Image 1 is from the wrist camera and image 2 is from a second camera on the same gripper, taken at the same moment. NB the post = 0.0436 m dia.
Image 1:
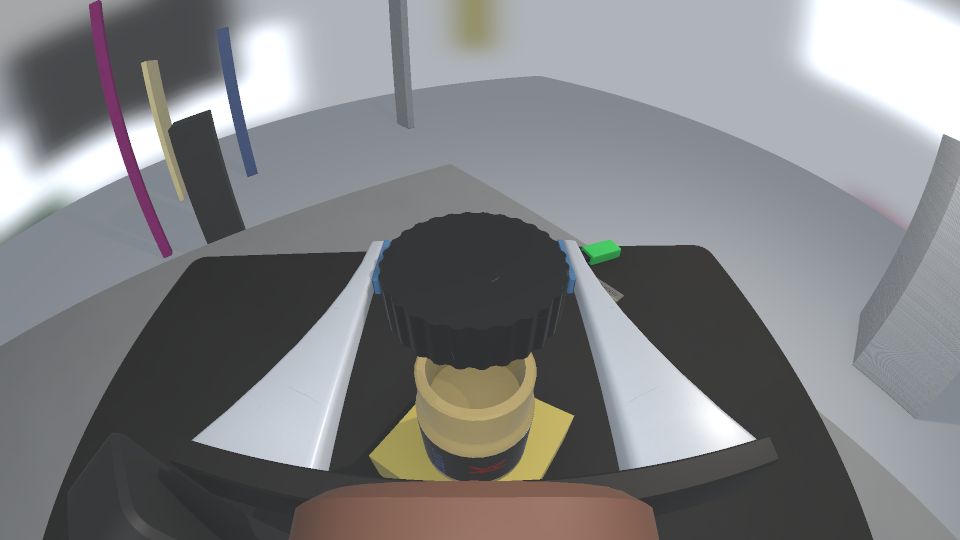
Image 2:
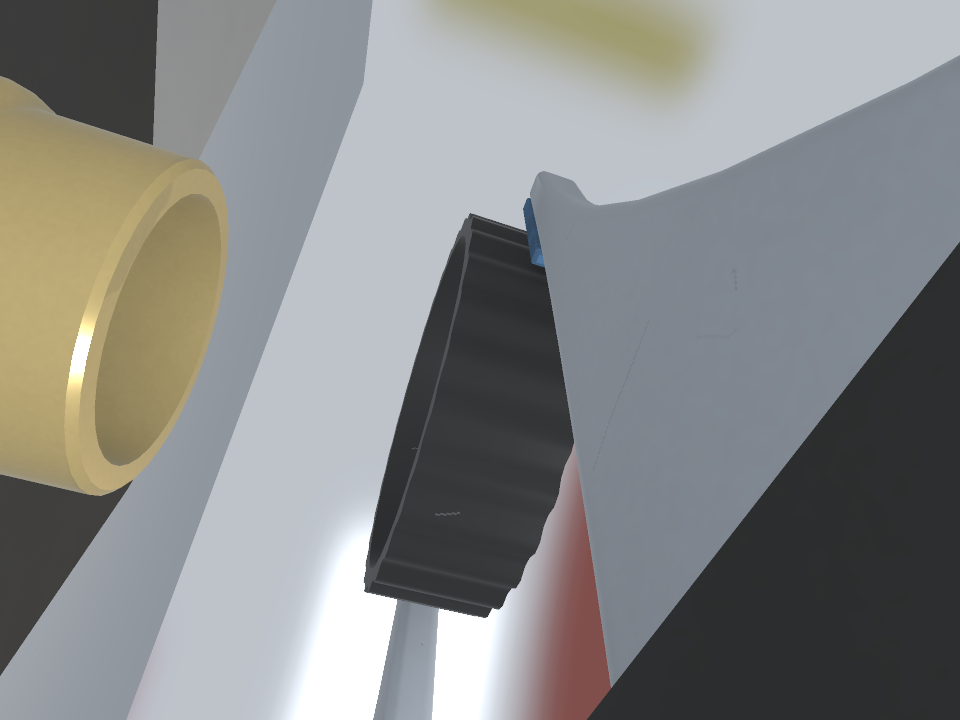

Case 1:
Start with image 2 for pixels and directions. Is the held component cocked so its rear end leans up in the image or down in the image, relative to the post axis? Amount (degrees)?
Up, 0.2 degrees
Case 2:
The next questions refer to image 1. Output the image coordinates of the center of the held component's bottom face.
[473, 299]
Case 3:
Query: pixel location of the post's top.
[475, 365]
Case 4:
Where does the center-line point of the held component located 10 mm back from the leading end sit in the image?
[473, 272]
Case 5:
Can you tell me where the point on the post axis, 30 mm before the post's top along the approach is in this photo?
[475, 305]
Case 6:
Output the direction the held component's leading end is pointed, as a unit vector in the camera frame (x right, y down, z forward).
[0.02, 0.80, 0.60]
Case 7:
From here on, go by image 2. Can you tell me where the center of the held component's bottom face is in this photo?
[415, 397]
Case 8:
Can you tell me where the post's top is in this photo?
[168, 330]
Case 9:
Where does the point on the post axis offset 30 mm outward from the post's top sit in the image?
[394, 391]
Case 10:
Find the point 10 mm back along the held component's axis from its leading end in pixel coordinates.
[484, 416]
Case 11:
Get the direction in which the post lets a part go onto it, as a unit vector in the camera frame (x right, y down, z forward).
[-0.95, -0.27, -0.15]
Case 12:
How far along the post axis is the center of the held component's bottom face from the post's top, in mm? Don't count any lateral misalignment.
32.9 mm
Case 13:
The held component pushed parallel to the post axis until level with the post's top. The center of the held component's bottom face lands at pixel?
[167, 329]
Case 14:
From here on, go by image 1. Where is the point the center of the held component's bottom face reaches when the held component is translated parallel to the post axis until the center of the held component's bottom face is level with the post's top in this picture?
[474, 367]
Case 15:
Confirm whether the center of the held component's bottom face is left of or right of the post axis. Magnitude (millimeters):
Left, 0.5 mm
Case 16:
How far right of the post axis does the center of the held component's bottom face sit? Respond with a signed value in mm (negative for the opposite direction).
-0.5
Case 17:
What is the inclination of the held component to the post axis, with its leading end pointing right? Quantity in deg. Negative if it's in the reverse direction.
0.1
